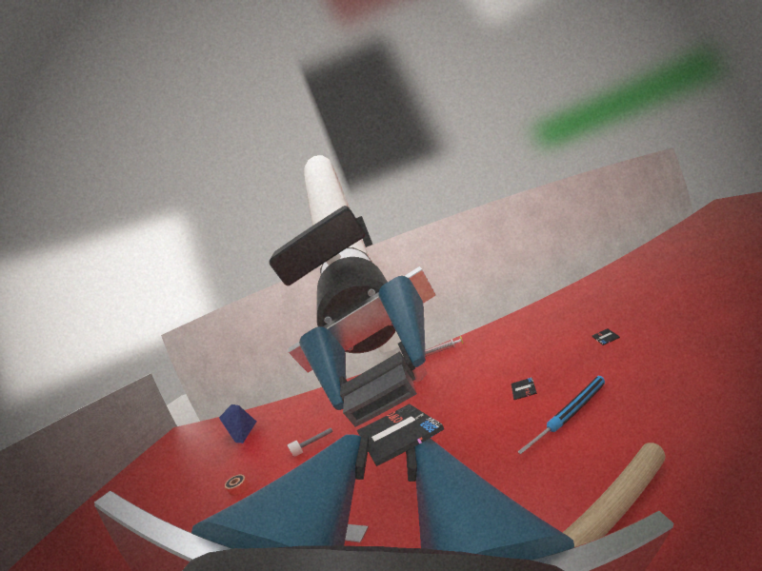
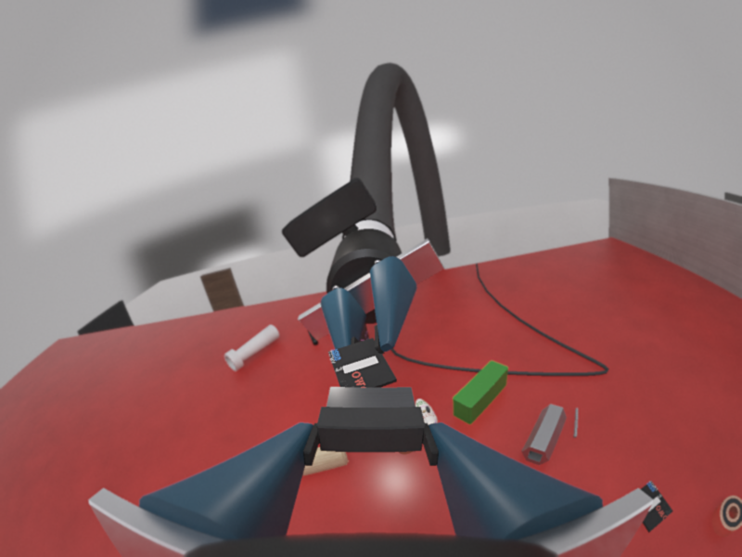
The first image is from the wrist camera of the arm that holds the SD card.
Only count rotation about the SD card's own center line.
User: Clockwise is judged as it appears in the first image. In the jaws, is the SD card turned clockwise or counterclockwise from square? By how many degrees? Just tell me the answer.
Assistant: counterclockwise, 26 degrees
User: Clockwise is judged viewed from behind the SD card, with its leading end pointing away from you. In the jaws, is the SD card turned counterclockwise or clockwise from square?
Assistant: counterclockwise
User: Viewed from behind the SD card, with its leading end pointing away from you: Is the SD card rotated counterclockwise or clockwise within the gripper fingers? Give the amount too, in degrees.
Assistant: counterclockwise, 26 degrees
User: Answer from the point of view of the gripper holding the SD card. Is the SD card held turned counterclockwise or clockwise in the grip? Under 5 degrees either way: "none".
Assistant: counterclockwise
